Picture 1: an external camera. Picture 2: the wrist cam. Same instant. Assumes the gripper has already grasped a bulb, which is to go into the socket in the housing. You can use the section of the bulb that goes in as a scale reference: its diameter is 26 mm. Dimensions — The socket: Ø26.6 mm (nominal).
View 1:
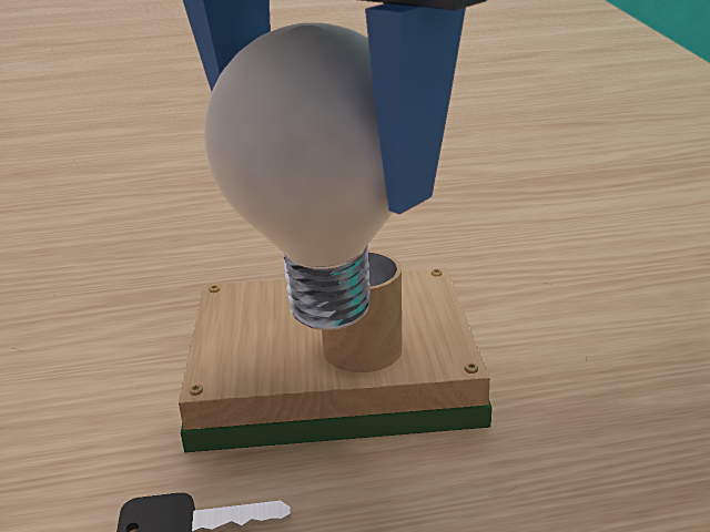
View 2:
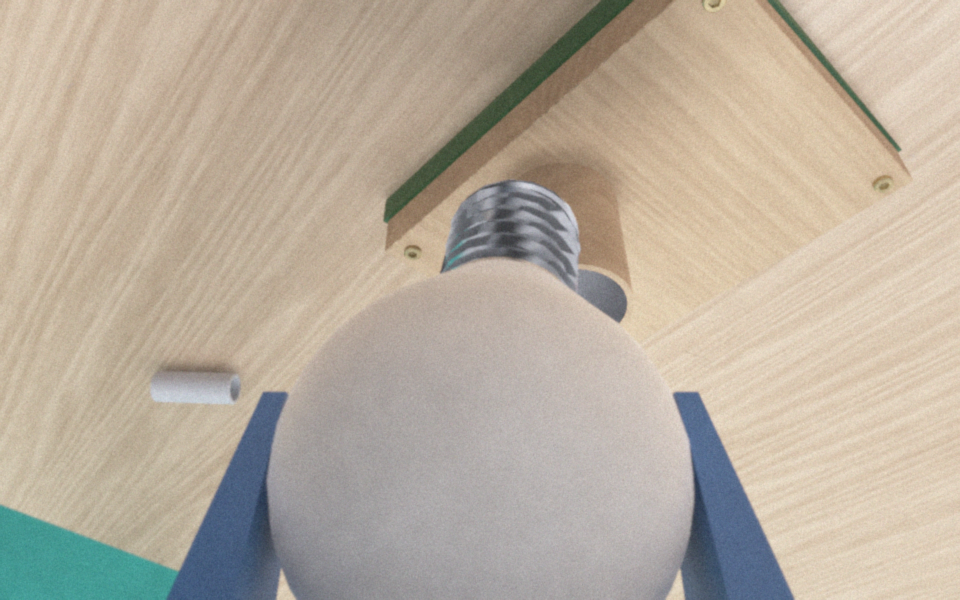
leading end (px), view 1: [330, 304]
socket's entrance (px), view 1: [359, 269]
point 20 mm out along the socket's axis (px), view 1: [357, 217]
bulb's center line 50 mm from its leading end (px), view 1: [318, 168]
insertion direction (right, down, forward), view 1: [0.04, 0.88, 0.47]
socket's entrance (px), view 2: [568, 309]
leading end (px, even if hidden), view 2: [515, 231]
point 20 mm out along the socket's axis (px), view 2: [575, 380]
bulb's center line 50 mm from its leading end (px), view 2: [488, 424]
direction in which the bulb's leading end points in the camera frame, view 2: [0.12, -0.65, 0.75]
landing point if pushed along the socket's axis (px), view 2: [515, 220]
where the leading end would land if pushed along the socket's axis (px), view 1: [330, 313]
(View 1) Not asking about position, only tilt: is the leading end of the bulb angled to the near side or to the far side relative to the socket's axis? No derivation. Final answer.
far side
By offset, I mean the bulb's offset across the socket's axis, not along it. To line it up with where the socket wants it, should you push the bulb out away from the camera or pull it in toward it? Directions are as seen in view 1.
Push out
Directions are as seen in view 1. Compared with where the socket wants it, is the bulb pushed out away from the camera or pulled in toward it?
Pulled in
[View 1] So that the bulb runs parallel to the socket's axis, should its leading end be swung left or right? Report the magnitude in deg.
left, 1°
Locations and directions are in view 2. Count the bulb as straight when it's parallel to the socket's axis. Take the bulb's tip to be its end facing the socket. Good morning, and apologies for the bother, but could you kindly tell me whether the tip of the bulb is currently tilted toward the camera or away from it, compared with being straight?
Away
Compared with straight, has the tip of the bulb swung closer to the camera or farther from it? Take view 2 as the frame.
farther
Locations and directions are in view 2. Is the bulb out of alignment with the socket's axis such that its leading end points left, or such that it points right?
right
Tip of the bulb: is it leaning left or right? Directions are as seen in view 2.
Right.
